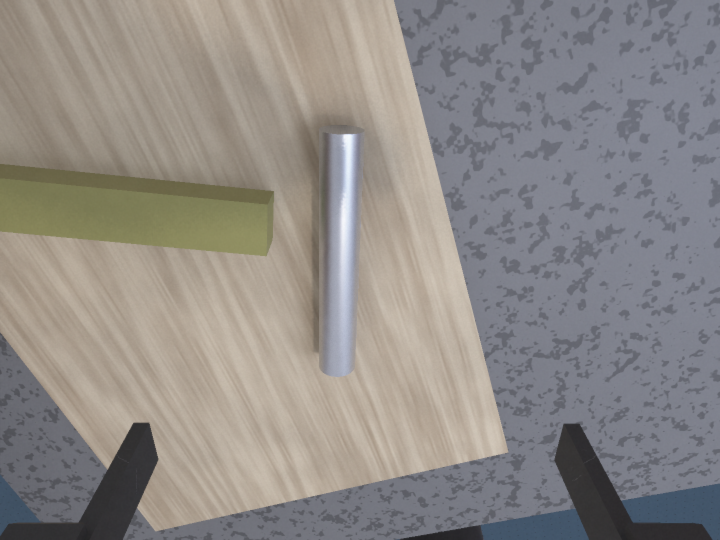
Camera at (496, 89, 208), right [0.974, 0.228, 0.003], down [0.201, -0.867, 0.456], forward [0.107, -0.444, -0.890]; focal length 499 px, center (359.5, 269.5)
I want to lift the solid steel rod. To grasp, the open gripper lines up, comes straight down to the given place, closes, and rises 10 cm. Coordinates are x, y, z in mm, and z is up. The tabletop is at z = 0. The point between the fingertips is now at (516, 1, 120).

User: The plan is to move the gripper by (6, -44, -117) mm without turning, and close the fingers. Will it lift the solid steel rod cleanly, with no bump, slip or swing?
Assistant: Yes.

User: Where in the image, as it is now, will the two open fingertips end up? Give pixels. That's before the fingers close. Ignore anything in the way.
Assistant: (250, 324) and (447, 324)

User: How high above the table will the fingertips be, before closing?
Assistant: 4 mm
